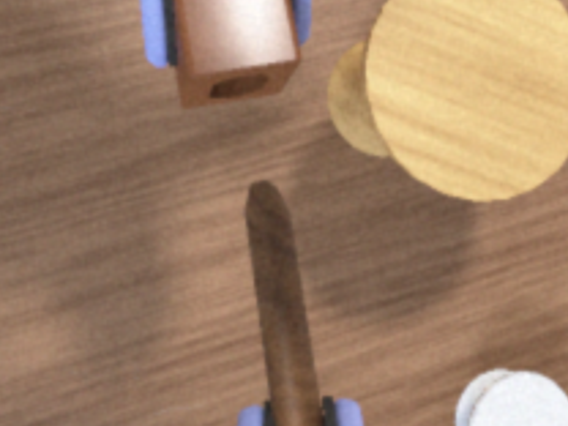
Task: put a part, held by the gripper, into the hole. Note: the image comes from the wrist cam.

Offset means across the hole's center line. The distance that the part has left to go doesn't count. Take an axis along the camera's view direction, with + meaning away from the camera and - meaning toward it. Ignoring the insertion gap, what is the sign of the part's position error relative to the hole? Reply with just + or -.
-
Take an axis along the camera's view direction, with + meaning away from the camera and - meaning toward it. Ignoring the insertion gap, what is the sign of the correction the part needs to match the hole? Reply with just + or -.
+
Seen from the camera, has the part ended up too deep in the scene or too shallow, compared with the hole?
Too shallow
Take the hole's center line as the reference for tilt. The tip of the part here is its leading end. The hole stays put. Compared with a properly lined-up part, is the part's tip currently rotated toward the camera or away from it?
The tip is rotated 10.2° away from the camera.
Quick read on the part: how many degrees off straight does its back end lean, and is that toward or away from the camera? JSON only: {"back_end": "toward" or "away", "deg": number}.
{"back_end": "toward", "deg": 10.2}
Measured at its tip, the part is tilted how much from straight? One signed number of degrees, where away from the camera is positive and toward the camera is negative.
+10.2°
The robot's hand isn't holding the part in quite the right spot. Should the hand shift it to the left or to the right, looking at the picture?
It should shift it to the left.
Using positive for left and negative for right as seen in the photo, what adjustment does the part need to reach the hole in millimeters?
+1.2 mm
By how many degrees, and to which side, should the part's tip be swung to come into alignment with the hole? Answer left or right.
1.8 degrees, left
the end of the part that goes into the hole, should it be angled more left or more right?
left
